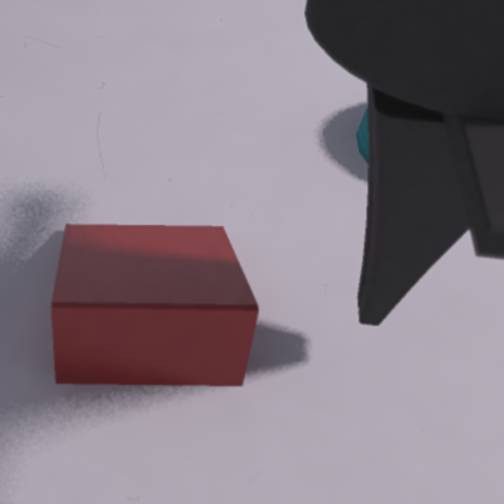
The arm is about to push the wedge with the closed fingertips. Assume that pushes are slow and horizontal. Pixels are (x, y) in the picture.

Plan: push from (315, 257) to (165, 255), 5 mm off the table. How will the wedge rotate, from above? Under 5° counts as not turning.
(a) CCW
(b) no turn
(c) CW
a
